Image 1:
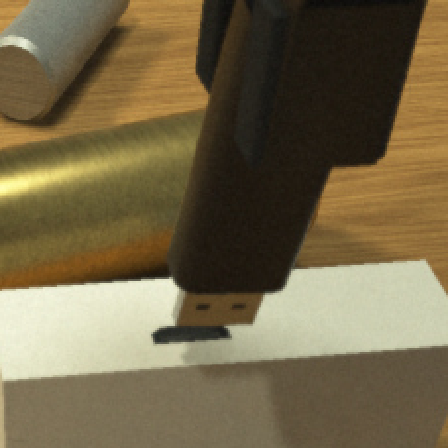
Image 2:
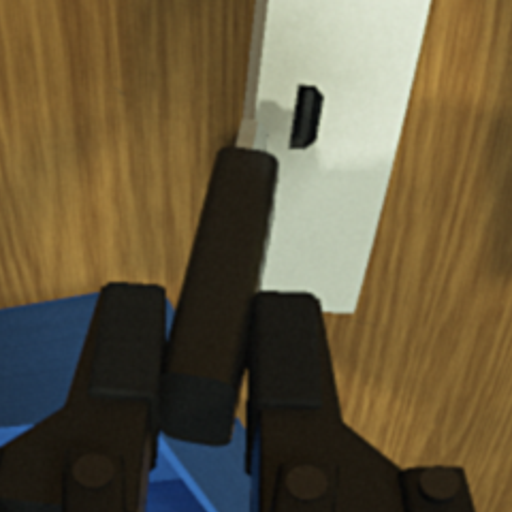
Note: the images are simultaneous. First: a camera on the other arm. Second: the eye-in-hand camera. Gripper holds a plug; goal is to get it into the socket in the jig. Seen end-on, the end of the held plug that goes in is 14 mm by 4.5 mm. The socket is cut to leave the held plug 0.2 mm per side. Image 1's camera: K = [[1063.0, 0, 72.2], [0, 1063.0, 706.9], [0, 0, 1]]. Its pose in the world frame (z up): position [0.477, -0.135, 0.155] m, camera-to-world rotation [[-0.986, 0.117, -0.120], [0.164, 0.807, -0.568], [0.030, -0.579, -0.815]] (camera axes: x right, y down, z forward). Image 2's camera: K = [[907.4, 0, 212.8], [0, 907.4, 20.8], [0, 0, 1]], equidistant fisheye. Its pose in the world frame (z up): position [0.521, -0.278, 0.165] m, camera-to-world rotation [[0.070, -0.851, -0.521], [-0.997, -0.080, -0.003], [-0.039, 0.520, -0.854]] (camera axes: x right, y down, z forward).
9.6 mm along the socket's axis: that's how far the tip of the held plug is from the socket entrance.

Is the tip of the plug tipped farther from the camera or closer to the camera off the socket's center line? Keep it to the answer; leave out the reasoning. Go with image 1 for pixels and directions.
farther

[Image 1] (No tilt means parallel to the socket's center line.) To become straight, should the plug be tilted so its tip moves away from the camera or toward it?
It should be tilted so its tip moves toward the camera.

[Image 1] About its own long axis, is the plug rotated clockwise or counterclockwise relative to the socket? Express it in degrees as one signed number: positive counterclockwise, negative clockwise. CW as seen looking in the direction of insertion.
2

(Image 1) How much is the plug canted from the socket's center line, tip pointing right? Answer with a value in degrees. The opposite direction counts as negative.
-8

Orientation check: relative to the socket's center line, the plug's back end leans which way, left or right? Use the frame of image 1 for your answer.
right

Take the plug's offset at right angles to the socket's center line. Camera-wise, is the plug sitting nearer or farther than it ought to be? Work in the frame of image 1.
nearer
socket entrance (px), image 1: (190, 333)
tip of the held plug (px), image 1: (210, 317)
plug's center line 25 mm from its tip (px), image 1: (255, 184)
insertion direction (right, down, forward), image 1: [-0.03, 0.58, 0.81]
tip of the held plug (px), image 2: (253, 149)
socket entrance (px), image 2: (306, 118)
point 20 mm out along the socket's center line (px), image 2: (312, 194)
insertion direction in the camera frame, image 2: [0.04, -0.52, 0.85]
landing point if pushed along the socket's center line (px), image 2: (253, 114)
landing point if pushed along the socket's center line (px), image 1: (203, 365)

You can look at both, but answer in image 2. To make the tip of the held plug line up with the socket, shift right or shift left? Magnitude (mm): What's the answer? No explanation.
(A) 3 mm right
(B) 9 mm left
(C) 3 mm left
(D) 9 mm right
D

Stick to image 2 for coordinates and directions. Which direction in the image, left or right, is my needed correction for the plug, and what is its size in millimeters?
Right, 9 mm
